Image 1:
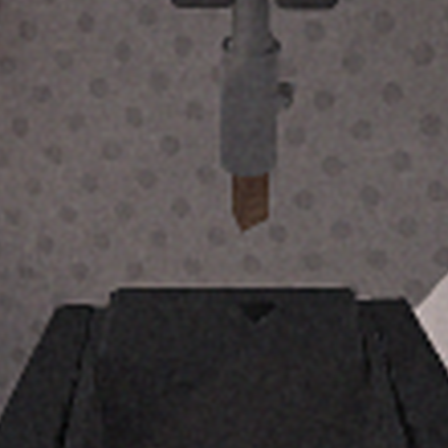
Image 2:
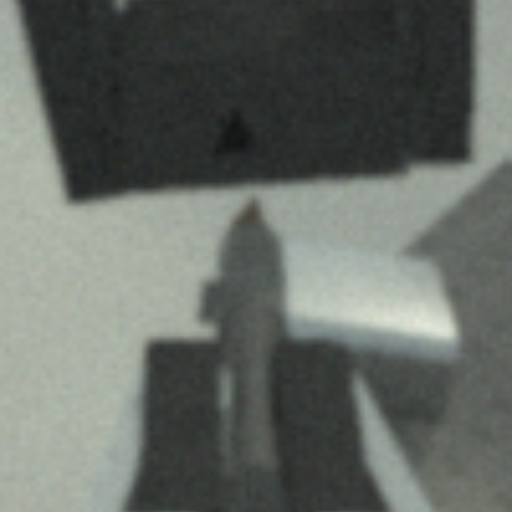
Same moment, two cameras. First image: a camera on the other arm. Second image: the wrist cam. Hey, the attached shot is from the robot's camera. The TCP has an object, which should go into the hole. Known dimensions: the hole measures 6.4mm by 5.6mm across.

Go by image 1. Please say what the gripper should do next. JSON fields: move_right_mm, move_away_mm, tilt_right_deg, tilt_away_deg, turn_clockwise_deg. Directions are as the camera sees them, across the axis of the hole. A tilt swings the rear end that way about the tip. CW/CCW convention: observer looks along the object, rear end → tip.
{"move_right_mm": 1.0, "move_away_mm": -4.2, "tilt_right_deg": -2, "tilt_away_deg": 1, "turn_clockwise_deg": -14}
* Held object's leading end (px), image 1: (247, 222)
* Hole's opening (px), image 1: (256, 308)
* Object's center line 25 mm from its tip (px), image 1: (250, 48)
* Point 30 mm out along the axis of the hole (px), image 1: (253, 105)
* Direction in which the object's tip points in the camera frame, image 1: [-0.01, 0.87, 0.49]
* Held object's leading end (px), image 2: (251, 217)
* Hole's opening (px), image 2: (236, 137)
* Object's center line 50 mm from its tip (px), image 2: (253, 503)
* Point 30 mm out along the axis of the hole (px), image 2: (244, 271)
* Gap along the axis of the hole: 11.3 mm
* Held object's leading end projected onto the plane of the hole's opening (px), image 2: (247, 170)
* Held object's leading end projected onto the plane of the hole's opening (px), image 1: (248, 292)
